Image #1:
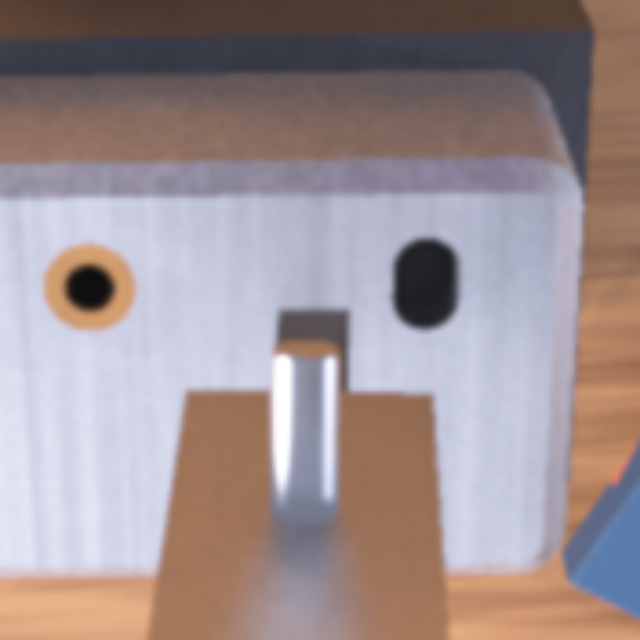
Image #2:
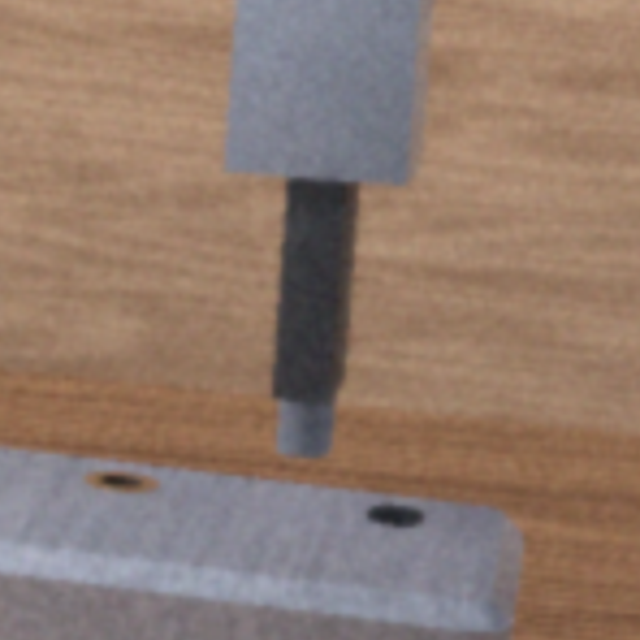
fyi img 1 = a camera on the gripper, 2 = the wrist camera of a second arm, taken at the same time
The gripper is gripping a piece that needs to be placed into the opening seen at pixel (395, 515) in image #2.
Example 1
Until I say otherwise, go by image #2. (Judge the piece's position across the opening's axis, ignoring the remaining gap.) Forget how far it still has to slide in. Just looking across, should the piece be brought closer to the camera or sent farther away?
farther away
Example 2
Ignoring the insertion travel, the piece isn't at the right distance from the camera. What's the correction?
Move it farther from the camera.
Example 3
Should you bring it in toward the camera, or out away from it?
Out away from it
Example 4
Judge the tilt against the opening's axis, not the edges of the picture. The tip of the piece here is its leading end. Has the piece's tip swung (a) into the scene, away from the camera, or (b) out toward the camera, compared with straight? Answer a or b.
b
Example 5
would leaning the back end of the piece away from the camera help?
no
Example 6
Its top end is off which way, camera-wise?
Away from the camera.
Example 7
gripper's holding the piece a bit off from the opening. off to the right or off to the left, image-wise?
to the left
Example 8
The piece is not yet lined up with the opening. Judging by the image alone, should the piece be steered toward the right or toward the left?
Toward the right
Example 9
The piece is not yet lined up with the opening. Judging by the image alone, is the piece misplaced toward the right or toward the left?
Toward the left
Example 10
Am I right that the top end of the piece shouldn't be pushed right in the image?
No
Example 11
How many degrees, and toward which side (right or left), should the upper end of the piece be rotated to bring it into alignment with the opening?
2° to the right
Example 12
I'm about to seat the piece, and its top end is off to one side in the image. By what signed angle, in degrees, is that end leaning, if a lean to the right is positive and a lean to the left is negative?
-2°
